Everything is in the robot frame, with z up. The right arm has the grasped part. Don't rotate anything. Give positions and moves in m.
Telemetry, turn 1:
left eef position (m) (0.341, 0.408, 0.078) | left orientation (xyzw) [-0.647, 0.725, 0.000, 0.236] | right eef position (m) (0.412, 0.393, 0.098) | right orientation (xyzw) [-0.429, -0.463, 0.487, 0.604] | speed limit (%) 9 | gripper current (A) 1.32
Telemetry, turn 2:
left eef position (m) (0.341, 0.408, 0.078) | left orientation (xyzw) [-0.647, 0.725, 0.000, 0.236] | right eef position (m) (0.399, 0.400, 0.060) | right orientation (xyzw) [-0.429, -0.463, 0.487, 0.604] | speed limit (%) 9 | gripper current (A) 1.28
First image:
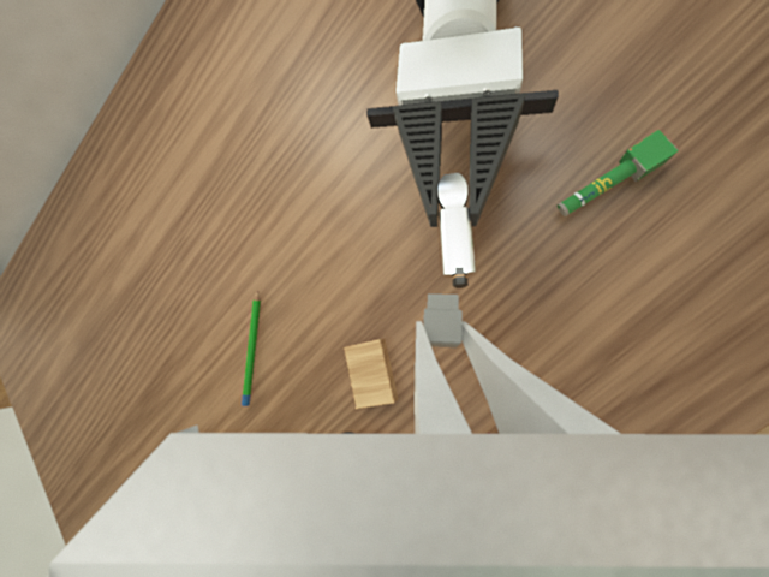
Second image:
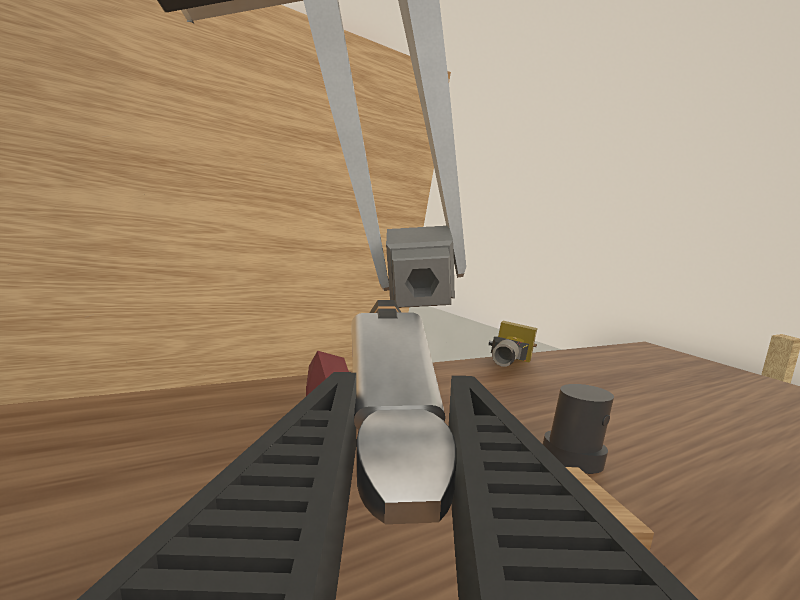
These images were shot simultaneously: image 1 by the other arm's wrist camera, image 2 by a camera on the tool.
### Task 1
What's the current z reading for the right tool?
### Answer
0.060 m
